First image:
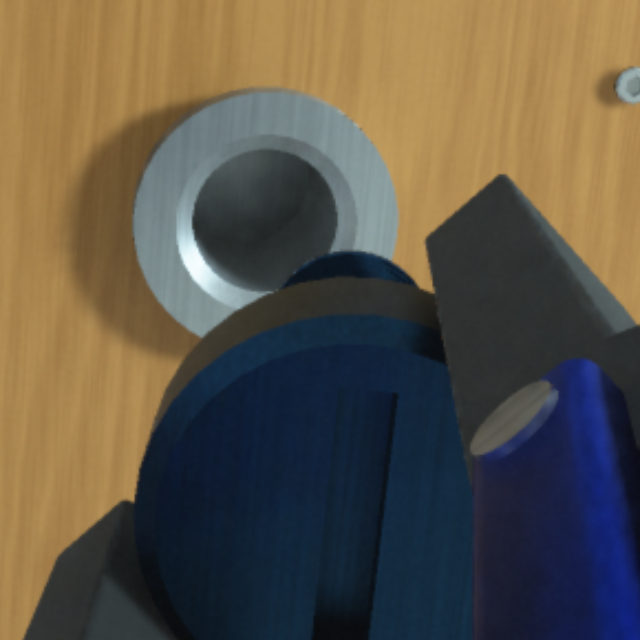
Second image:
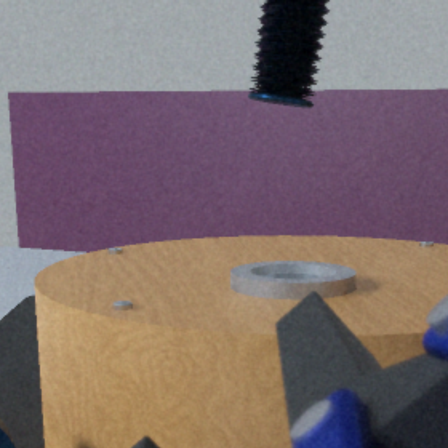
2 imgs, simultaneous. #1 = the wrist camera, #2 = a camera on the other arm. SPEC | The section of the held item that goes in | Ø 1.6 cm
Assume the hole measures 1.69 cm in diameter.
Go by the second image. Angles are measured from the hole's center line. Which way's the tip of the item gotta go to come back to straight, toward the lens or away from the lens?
Away

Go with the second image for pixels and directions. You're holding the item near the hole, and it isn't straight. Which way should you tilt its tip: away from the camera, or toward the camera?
away

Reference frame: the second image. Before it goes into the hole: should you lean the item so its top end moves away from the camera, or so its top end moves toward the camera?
toward

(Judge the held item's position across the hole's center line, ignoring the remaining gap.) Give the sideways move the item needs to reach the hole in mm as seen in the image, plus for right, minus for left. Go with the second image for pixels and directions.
+3.7 mm

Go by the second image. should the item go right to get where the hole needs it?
yes

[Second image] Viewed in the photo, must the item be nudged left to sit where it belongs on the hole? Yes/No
No

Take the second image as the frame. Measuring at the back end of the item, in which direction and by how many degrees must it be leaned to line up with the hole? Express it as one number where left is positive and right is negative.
+8°

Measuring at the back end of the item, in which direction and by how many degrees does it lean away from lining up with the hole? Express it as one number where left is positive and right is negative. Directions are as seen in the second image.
-8°

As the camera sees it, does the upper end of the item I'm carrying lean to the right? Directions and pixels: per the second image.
Yes
